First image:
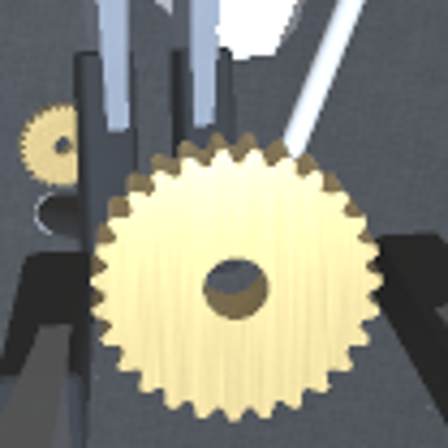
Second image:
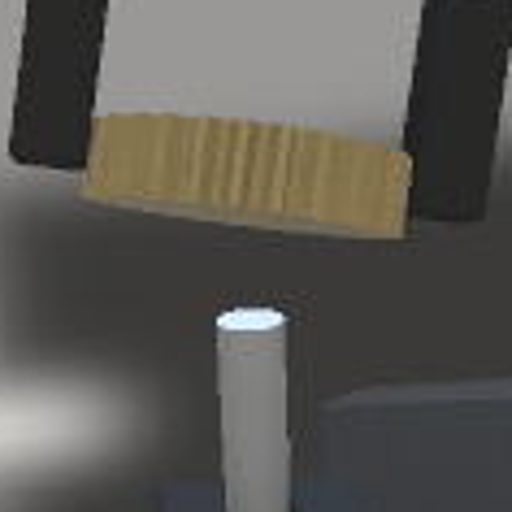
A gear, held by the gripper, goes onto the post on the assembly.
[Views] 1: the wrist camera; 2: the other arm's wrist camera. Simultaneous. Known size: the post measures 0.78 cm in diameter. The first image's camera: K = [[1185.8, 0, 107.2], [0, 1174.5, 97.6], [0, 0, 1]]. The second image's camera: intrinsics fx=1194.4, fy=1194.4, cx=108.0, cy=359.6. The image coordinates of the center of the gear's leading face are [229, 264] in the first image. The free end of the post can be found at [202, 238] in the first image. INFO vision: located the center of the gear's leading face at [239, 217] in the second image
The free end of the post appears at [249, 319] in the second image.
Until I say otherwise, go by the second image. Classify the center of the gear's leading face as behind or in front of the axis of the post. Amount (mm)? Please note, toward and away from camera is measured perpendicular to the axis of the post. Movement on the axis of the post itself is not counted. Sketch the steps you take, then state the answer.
The second image: leading end at [239, 217], post at [249, 319]
The first image: leading end at [229, 264], post at [202, 238]
Let g be the gap along the axis, d the offset away from the second image's camera, and s the offset to the right in the second image
s ≈ -0.6 mm
In the second image it looks 11.8 mm out along the axis: 0.95 g + 0.32 d = 11.8
In the first image it looks 2.8 mm across the axis (down is positive): 0.99 d + 0.15 s = 2.8
Solving: g = 11.4 mm, d = 2.9 mm
Answer: behind, 2.9 mm
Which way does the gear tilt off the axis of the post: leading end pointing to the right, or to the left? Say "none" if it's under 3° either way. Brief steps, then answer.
Leading end at [239, 217]
10 mm back along its center line: [252, 130]
If it were straight, that would be at [236, 130]
The difference has a component of 16.2 px to the right
At about 8.89 px/mm, that's 16.2 / 8.89 = 1.8 mm
Its tail end leans asin(1.8 / 10) = 10° that way, so its leading end points to the left
Answer: left
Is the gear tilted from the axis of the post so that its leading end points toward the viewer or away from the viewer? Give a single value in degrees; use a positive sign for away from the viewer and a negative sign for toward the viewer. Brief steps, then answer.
If it were straight, the gear would be seen about 76° from end-on
It's seen about 93° from end-on
Its tail end leans 93 - 76 = 17° away from the viewer, so its leading end points toward the viewer
Answer: -17
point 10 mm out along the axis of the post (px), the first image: [222, 242]
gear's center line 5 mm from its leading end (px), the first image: [233, 278]
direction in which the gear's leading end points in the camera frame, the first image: [0.01, -0.21, 0.98]
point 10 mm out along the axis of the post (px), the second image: [246, 236]
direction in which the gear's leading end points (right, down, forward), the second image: [-0.13, 0.99, 0.08]
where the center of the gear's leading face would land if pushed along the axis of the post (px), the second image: [244, 312]
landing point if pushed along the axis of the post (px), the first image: [206, 259]
